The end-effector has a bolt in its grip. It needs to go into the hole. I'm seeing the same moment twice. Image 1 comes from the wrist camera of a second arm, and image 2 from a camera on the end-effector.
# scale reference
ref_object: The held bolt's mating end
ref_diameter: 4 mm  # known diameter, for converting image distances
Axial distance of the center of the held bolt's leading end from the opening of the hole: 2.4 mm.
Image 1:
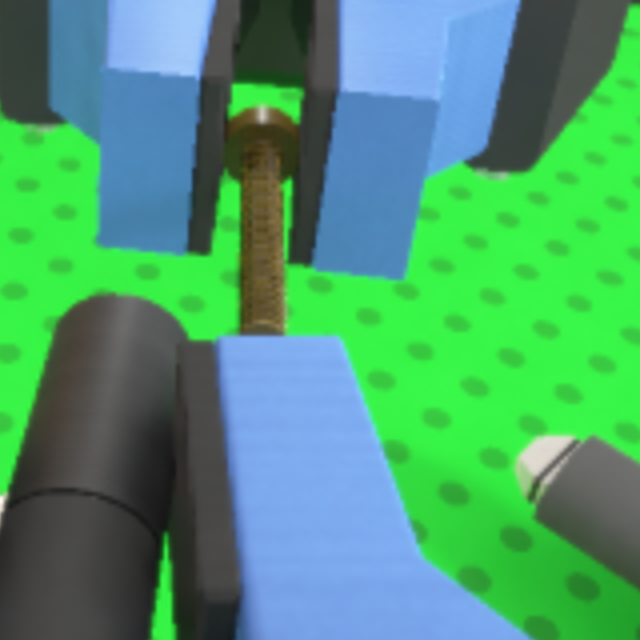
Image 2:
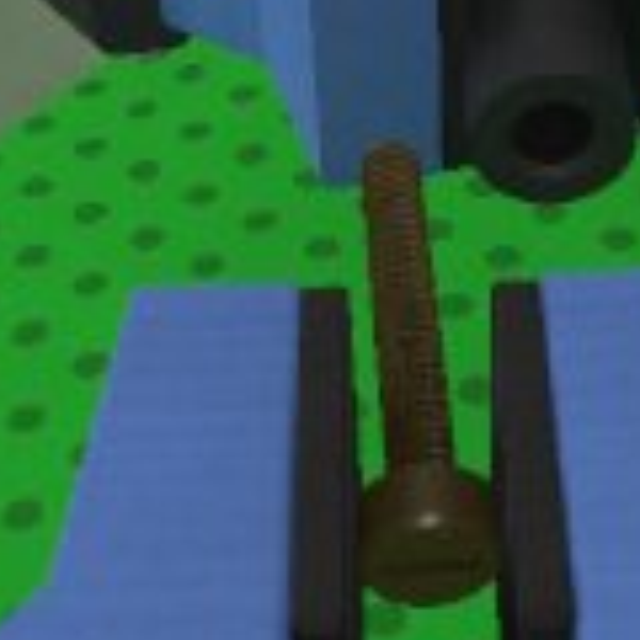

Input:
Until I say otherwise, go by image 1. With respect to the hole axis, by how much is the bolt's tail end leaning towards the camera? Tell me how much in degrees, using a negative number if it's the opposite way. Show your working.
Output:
Leading end at (262,341)
30 mm back along its center line: (261,145)
If it were straight, that would be at (278,146)
The difference has a component of 1.8 px away from the camera
At about 8.8 px/mm, that's 1.8 / 8.8 = 0.2 mm
Its tail end leans asin(0.2 / 30) = 0° that way
So: 0
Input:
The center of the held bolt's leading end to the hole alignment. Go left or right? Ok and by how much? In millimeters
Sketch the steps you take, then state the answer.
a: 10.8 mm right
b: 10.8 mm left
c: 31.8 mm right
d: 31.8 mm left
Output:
Leading end at (262,341), hole at (122,349)
Gap along the axis ≈ 2.4 mm
Pushed straight in, it lands at (260,360)
Its miss has a component of 138.5 px right
Scale that way ≈ 12.82 px/mm
Offset = 138.5 / 12.82 = 10.8 mm
So: b
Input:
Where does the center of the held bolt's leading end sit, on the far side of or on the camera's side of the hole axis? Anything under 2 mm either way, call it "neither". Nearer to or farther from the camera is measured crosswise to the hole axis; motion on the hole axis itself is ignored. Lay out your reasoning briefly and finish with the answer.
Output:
Image 1: leading end at (262,341), hole at (122,349)
Image 2: leading end at (389,163), hole at (553,141)
Let g be the gap along the axis, d the offset away from image 1's camera, and s the offset to the right in image 1
s ≈ 10.8 mm
In image 1 it looks 3.1 mm out along the axis: 0.65 g - 0.75 d + 0.06 s = 3.1
In image 2 it looks 0.0 mm out along the axis: 0.65 g + 0.76 d - 0.06 s = 0.0
Solving: g = 2.4 mm, d = -1.2 mm
So: neither
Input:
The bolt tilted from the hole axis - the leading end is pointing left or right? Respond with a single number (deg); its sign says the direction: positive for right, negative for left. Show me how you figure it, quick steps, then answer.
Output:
Leading end at (262,341)
30 mm back along its center line: (261,145)
If it were straight, that would be at (278,146)
The difference has a component of 17.0 px left
At about 10.31 px/mm, that's 17.0 / 10.31 = 1.6 mm
Its tail end leans asin(1.6 / 30) = 3° that way, so its leading end points right
So: 3
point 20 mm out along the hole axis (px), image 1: (152,209)
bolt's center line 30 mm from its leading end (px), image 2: (428,540)
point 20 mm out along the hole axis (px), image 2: (582,364)
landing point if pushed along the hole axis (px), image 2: (389,139)
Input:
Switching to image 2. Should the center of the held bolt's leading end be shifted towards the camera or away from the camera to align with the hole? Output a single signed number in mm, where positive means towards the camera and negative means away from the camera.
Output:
-1.2
